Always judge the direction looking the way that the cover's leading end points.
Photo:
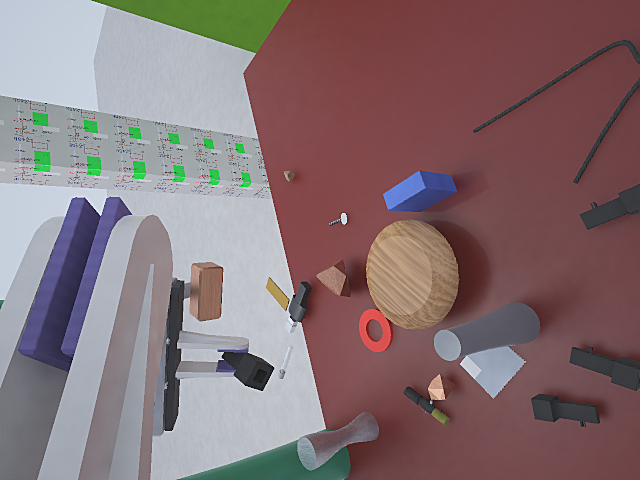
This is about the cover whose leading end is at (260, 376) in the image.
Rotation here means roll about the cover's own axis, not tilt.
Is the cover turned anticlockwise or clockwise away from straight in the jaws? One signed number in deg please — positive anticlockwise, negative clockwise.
30
